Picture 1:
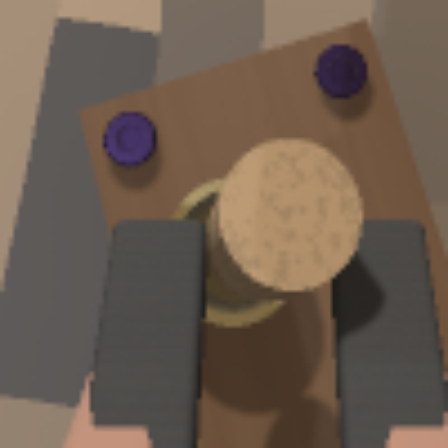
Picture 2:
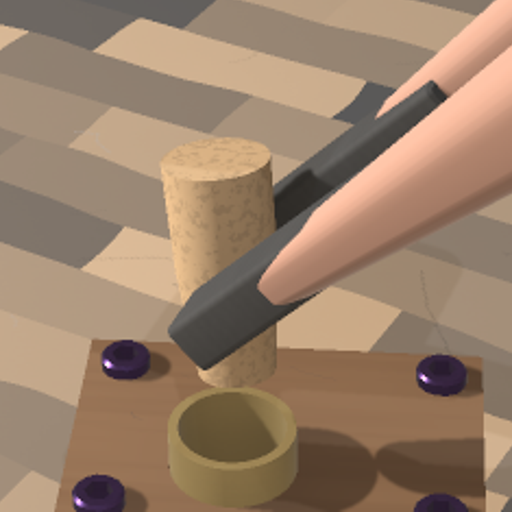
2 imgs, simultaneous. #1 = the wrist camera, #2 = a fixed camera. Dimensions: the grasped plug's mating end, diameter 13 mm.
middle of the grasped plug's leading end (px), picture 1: (250, 252)
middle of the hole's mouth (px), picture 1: (233, 250)
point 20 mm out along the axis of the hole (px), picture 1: (228, 253)
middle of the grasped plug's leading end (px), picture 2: (237, 369)
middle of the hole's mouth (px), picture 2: (232, 426)
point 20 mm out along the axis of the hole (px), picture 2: (227, 300)
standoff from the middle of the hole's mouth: 0.76 cm
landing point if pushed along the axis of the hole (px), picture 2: (238, 416)
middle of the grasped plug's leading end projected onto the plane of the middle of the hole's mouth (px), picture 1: (251, 251)

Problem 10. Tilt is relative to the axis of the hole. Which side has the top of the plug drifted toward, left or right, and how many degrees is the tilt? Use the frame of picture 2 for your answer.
Left, 4°

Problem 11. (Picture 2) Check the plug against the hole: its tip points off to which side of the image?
Right

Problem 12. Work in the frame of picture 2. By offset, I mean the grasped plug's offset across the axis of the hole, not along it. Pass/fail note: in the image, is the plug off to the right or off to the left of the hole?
Off to the right

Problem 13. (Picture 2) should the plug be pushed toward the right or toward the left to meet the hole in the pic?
toward the left

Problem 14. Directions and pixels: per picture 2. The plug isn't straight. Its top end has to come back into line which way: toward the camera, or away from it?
toward

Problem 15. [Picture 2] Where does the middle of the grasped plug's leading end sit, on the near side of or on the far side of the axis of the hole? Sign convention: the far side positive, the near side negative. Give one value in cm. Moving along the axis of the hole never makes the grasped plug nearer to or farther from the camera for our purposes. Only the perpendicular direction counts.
0.20
